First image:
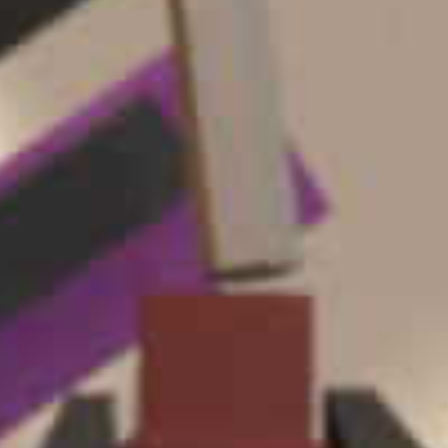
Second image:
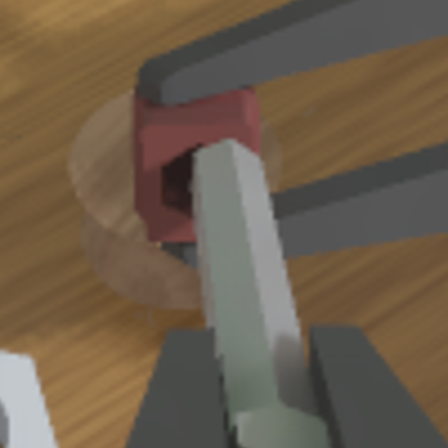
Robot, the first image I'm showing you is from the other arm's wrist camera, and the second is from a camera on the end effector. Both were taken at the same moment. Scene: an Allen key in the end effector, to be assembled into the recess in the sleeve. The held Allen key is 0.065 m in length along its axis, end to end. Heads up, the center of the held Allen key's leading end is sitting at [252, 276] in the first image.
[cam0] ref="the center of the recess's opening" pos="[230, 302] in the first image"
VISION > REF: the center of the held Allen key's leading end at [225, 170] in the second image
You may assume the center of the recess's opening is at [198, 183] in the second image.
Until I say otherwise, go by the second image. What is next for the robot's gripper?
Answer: Tilt the Allen key's back end 8.6° toward the top of the picture, pivoting on its leading end. Twist it 8.3° anticlockwise, as seen from its back end. Move the Allen key 3 mm to the left and 2 mm toward the bottom of the picture. Then guide it straight in.

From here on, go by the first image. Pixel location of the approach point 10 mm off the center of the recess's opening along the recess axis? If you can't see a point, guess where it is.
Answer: [233, 187]

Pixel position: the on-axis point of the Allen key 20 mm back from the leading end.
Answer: [222, 47]

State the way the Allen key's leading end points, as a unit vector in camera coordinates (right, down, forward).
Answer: [0.11, 0.98, -0.19]

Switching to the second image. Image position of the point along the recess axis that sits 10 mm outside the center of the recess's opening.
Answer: [200, 207]

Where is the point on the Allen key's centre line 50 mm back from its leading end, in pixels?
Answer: [264, 403]

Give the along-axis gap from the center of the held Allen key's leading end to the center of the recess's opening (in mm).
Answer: 2 mm

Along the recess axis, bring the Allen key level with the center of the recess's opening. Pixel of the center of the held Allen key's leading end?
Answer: [224, 166]

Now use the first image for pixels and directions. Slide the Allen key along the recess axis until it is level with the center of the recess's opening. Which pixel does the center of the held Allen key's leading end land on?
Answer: [252, 297]

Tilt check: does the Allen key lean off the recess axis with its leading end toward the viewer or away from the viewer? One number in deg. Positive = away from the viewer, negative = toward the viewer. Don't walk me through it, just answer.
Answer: 1.0
